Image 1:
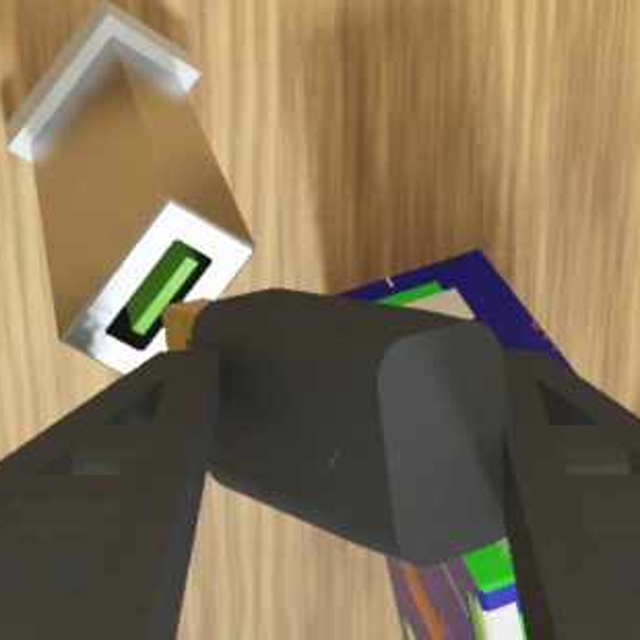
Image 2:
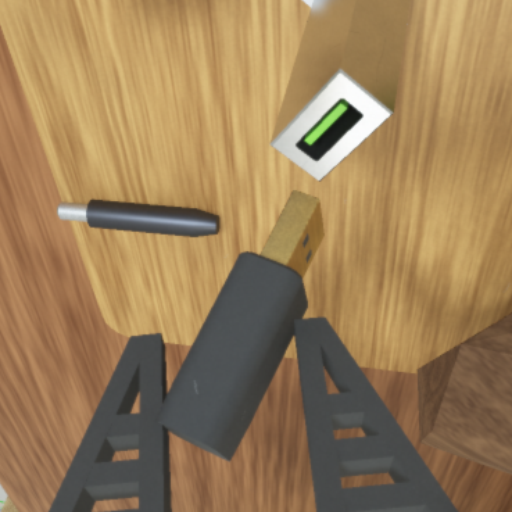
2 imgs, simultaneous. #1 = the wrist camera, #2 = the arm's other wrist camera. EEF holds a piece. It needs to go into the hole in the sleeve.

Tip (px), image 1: (190, 367)
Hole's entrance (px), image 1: (159, 296)
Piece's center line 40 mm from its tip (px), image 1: (449, 441)
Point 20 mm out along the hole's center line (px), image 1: (191, 405)
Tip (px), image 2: (310, 212)
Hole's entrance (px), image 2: (328, 130)
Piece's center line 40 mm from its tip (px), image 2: (194, 441)
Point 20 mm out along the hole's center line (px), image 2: (310, 210)
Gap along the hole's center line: 1.77 cm
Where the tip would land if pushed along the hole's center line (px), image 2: (326, 143)
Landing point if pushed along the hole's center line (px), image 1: (162, 274)
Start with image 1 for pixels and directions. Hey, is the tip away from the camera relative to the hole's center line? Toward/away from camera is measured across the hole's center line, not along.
No
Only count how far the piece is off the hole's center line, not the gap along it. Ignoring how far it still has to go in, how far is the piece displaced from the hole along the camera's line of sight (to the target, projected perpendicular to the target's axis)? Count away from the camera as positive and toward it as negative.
-2.3 mm
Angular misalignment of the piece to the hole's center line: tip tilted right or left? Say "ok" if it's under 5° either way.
Left
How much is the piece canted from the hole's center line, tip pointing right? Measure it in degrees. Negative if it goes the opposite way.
-21
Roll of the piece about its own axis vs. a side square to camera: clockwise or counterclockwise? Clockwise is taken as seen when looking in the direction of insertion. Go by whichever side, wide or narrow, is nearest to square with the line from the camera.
Counterclockwise
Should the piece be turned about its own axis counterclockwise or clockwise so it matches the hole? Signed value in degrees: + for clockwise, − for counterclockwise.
37
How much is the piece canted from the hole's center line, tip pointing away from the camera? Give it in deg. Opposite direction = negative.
18
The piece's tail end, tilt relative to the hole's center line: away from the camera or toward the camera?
Toward
